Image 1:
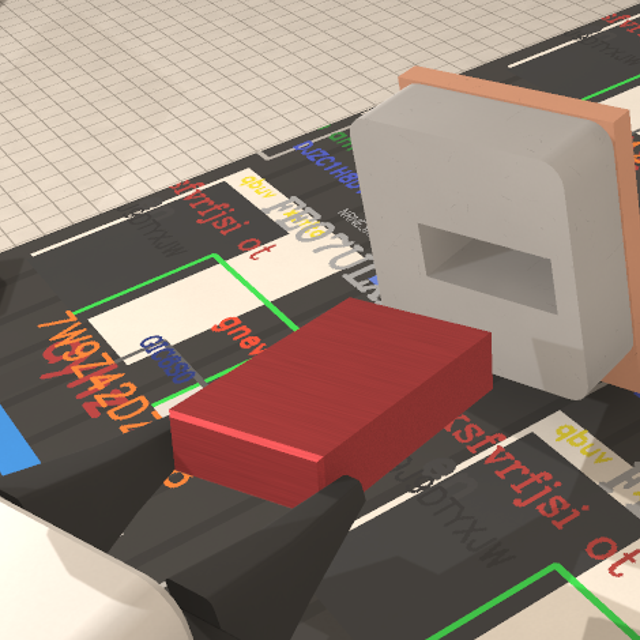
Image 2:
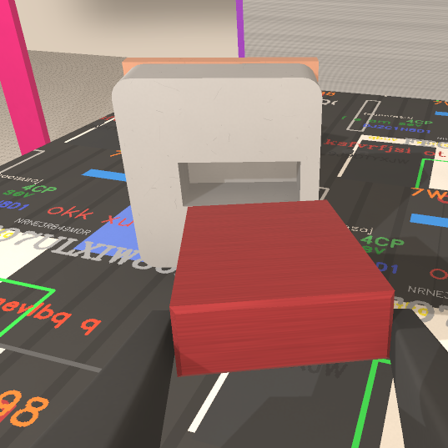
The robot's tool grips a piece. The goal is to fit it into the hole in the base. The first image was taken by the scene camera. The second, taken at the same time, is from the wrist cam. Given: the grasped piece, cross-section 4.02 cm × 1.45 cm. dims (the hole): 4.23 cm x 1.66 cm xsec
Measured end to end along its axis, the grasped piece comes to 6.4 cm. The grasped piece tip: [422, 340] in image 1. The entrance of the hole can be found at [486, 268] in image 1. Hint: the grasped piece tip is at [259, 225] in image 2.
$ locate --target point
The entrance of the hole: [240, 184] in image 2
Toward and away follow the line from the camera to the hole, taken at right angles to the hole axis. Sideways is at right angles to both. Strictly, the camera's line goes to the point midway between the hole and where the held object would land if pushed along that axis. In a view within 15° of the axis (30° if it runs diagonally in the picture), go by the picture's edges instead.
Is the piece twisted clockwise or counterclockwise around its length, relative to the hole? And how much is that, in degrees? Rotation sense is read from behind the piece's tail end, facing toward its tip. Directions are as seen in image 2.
0 degrees

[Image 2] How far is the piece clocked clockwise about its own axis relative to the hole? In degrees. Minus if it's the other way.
0

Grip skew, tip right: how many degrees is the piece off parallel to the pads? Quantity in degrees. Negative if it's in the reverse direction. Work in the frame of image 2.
-7

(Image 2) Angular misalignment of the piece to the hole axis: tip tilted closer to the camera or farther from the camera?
farther

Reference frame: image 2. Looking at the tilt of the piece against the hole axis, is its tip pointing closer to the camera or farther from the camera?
farther

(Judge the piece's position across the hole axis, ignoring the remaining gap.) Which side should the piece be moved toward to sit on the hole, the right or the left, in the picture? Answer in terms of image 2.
left

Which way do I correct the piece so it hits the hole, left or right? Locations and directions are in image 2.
left

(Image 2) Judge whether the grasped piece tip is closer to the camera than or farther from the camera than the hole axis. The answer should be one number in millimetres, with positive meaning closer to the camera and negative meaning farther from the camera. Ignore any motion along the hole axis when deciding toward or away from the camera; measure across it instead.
2.3
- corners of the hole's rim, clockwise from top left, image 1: [417, 222], [550, 259], [557, 315], [426, 276]
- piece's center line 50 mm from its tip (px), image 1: [286, 435]
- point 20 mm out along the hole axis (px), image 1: [438, 308]
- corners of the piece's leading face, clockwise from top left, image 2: [191, 208], [322, 202], [322, 241], [195, 249]
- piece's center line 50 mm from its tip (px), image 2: [278, 302]
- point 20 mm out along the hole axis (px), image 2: [238, 209]
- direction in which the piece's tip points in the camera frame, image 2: [-0.14, -0.37, 0.92]
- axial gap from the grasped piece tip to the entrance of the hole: 34.1 mm
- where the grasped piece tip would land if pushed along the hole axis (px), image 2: [259, 179]
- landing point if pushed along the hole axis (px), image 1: [506, 268]

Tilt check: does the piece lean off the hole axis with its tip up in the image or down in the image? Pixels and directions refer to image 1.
down

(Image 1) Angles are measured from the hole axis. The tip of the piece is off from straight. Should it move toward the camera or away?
toward

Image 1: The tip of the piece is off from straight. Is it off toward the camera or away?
away
